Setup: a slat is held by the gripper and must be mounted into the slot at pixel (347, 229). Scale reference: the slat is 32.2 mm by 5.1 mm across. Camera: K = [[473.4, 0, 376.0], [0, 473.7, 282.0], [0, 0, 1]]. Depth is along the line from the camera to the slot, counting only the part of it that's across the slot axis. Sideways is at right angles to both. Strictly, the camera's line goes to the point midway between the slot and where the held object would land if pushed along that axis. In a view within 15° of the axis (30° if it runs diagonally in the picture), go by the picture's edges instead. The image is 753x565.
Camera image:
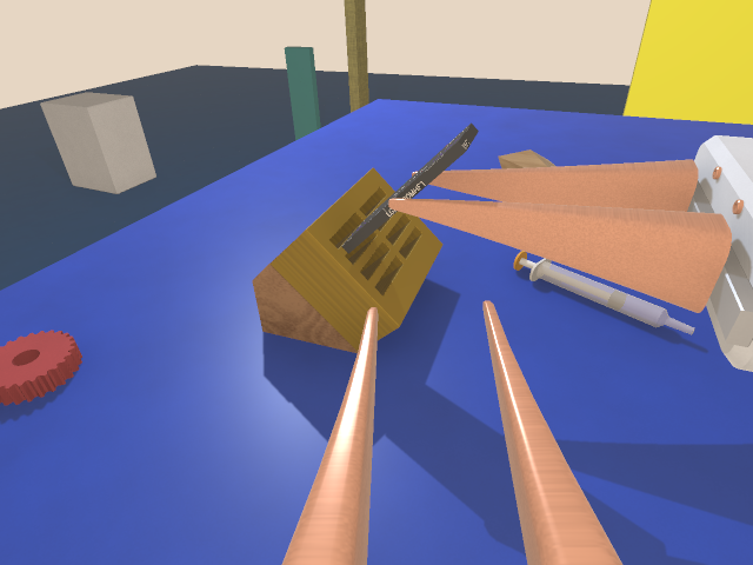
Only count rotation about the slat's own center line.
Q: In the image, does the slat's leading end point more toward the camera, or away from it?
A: Away
